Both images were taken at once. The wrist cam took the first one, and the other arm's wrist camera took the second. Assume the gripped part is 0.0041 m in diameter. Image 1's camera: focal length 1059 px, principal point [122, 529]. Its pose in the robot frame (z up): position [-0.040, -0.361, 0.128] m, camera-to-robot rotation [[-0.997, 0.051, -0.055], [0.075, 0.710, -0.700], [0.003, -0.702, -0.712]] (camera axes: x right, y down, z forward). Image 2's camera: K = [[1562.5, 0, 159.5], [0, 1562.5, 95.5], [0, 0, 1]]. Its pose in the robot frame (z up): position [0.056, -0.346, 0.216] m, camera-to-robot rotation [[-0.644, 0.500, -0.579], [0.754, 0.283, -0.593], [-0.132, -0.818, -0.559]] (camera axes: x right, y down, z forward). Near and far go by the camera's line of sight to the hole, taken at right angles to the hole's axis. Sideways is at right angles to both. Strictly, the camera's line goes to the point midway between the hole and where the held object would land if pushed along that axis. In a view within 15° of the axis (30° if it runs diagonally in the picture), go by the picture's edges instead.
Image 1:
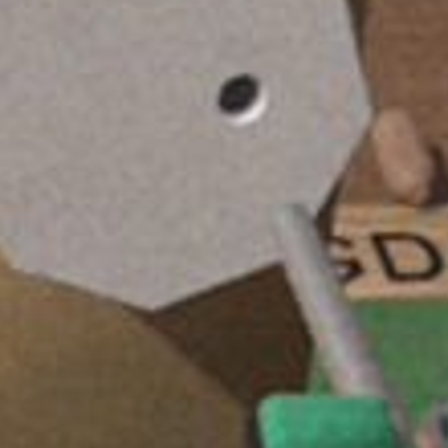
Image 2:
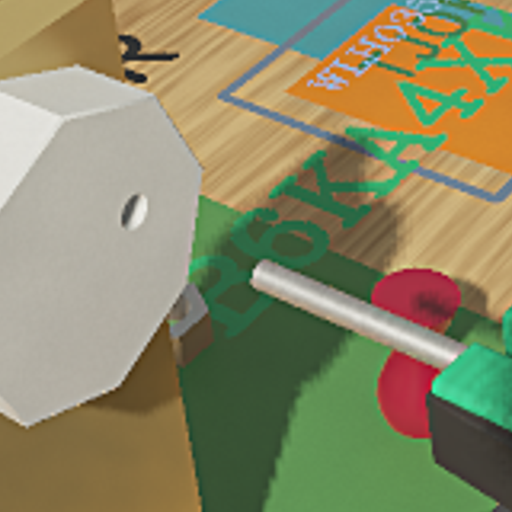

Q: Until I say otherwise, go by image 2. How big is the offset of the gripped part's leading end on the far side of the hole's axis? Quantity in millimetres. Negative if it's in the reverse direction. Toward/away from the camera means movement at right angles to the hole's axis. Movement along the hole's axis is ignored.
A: 4
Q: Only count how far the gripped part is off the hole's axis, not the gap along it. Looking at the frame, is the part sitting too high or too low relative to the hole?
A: Too low
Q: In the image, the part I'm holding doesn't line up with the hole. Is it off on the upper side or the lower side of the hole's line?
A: lower
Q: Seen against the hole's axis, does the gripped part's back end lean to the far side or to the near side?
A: far side
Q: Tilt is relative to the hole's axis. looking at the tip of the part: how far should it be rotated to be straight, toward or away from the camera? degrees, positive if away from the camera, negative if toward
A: +6°
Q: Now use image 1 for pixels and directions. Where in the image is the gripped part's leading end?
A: [289, 221]
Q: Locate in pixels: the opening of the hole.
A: [241, 99]
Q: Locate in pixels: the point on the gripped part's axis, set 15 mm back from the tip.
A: [331, 317]
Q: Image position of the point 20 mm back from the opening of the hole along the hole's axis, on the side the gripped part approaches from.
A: [273, 187]
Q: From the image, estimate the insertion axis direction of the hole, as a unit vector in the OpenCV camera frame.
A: [-0.07, -0.71, 0.70]
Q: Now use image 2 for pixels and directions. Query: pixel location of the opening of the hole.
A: [134, 211]
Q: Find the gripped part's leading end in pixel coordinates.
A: [260, 273]
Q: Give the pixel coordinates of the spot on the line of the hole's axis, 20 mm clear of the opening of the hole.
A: [245, 260]
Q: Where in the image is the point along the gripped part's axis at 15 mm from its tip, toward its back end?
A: [356, 315]
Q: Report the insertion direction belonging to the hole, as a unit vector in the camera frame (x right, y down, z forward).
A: [-0.75, -0.28, 0.59]
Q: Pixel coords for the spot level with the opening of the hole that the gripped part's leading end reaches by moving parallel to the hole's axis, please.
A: [146, 223]
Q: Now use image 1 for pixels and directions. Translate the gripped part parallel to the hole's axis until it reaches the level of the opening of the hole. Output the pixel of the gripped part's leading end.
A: [255, 128]
